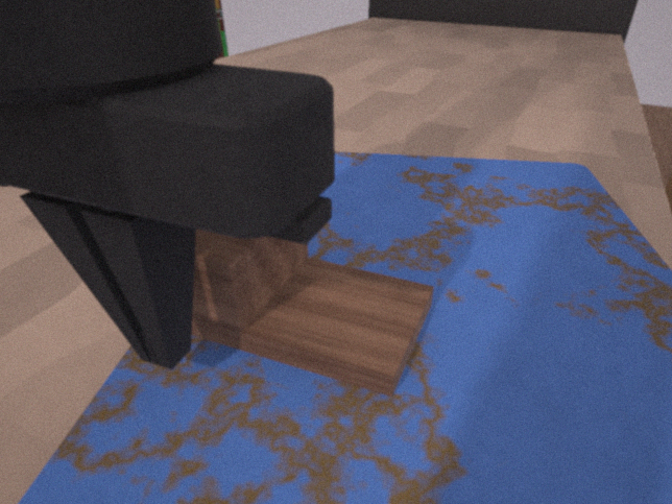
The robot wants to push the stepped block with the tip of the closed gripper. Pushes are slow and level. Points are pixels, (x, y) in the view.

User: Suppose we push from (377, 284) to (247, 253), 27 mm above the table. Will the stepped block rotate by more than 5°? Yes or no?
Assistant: No
